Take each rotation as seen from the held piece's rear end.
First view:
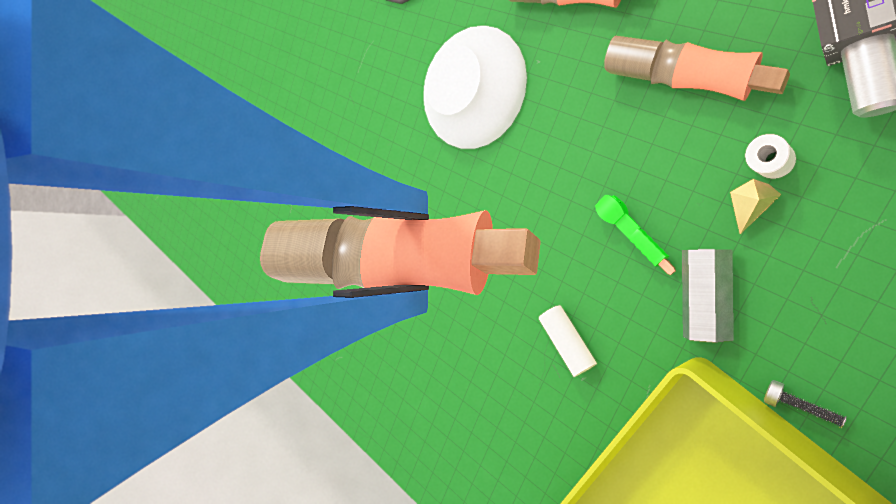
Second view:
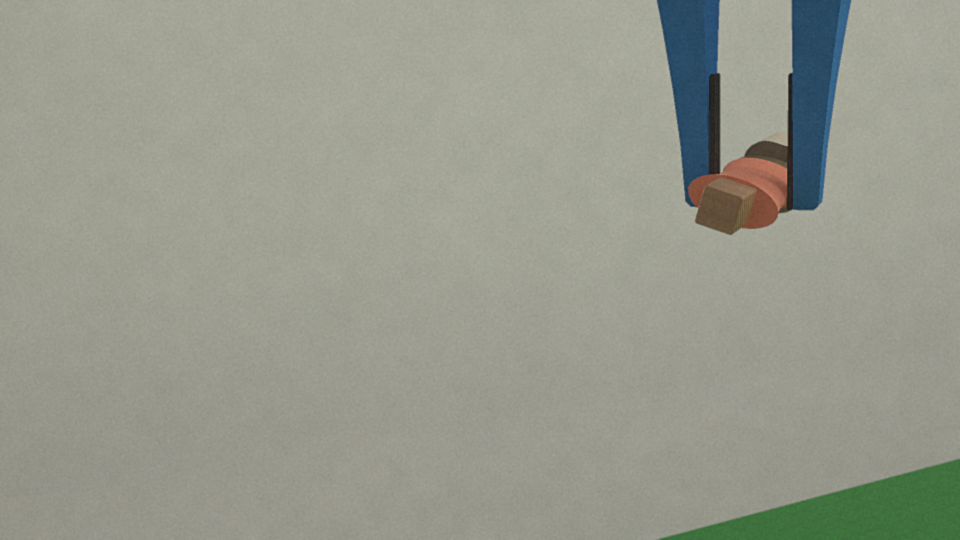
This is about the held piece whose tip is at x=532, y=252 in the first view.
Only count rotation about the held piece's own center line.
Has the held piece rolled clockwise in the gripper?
No
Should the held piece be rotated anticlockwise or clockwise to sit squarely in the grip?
Clockwise
